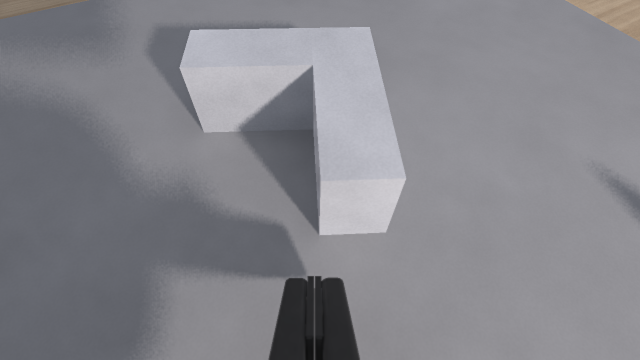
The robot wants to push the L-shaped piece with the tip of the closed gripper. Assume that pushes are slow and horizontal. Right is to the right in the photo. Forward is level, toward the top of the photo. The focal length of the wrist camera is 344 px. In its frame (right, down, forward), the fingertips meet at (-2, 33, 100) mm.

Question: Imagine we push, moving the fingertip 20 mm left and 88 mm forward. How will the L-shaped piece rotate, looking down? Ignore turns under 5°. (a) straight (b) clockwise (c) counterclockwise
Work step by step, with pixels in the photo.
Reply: The push goes from (314, 292) to (270, 90).
In the photo, it goes mostly up.
The center of mass is at (308, 107). Projected to the push's height, it's at (308, 114).
The push's line passes left of the center of mass.
Pushing up, left of the center of mass, turns it clockwise.
Answer: b

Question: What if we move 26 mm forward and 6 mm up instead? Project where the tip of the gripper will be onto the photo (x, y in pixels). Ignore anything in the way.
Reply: (315, 206)

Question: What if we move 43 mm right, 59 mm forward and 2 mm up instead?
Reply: (426, 137)
